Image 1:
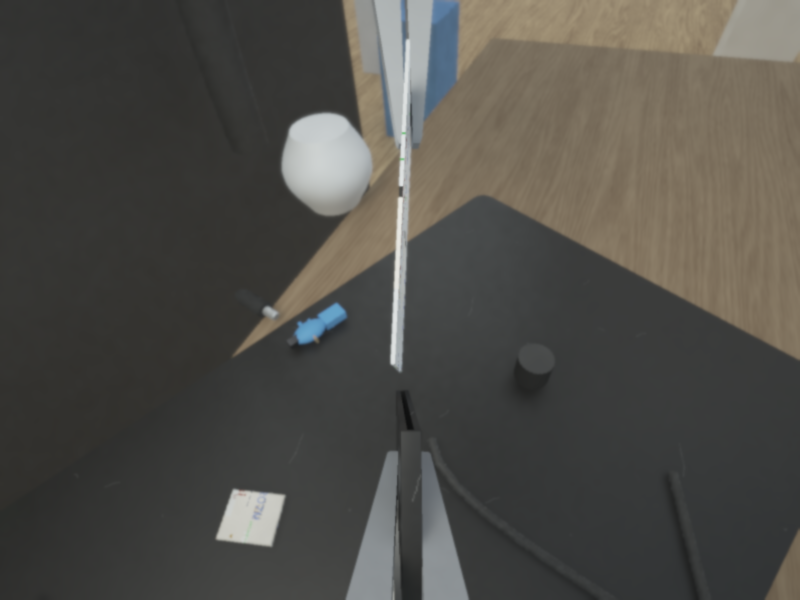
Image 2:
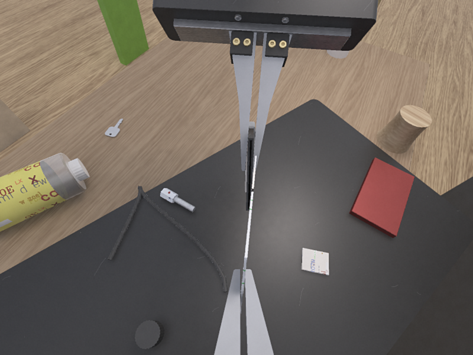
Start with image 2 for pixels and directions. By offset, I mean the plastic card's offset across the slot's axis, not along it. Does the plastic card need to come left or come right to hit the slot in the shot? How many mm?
Left, 1.8 mm
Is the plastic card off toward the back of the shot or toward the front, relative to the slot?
Toward the back
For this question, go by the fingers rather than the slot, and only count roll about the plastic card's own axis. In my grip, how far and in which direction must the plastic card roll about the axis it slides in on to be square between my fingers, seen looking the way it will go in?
5° counterclockwise
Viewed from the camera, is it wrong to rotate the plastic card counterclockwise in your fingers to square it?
No
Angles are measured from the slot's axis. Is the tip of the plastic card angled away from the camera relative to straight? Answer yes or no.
no
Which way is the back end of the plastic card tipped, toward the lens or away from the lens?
Away from the lens
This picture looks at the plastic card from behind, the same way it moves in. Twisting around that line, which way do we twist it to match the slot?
Counterclockwise.
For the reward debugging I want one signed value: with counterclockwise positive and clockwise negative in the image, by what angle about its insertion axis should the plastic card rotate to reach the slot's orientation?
3°
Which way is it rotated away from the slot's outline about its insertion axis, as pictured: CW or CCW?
CW
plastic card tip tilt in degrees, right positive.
3
